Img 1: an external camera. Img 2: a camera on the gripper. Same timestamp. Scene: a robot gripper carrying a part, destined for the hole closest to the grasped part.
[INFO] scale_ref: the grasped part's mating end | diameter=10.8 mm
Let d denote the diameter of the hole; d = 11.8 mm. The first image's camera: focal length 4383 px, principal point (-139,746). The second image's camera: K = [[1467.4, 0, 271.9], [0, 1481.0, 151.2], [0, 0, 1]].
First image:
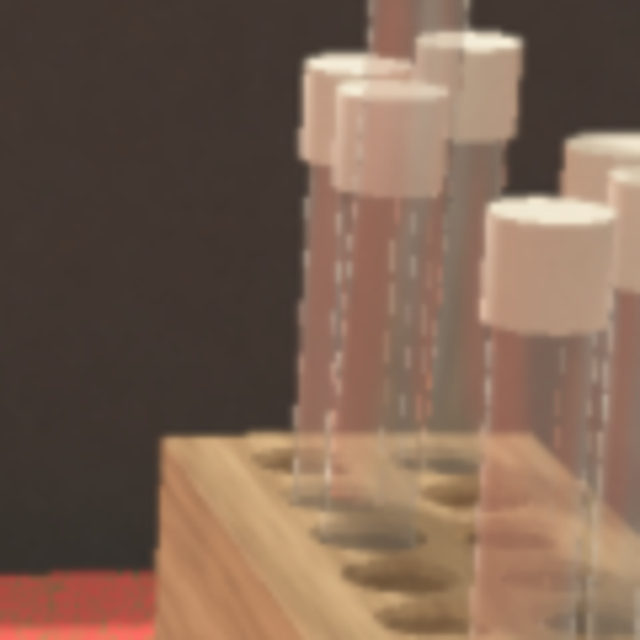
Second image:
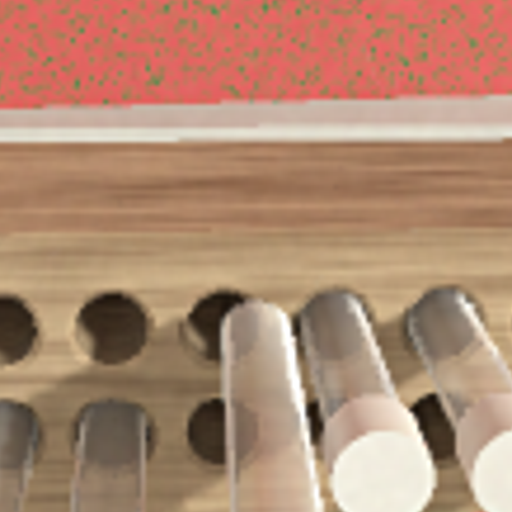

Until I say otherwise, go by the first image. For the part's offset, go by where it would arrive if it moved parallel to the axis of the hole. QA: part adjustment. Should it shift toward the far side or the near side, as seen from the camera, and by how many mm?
Near side, 4 mm
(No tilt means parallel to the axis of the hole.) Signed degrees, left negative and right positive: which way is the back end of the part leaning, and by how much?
+2°
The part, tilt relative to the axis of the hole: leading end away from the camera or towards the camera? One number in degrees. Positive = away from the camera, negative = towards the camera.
1
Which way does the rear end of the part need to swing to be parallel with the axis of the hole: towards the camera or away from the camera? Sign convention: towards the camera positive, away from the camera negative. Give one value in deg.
-1
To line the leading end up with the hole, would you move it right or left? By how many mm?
4 mm right
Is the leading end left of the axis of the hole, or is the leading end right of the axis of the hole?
Left
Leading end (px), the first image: (373,497)
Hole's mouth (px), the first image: (401,576)
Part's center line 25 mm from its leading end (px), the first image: (393,287)
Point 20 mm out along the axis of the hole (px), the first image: (411,409)
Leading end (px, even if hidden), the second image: (255,331)
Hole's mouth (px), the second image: (223,330)
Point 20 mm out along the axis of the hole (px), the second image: (228,378)
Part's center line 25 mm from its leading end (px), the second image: (263,401)
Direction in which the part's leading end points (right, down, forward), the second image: [-0.05, -0.26, 0.96]
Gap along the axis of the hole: 8 mm
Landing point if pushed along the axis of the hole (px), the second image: (252,313)
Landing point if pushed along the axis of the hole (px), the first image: (369,565)
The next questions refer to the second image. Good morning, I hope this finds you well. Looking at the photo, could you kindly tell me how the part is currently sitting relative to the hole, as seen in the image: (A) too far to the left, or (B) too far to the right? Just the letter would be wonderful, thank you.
B
